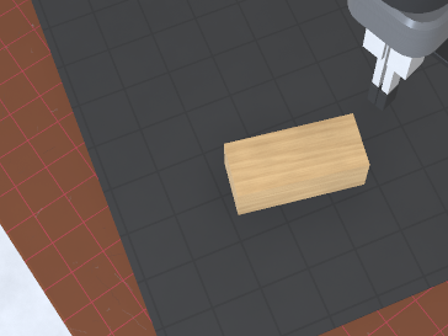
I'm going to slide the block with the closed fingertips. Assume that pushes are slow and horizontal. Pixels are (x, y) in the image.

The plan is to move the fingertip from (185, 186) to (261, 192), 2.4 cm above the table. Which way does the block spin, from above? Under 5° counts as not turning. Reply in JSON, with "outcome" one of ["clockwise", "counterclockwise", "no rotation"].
{"outcome": "counterclockwise"}
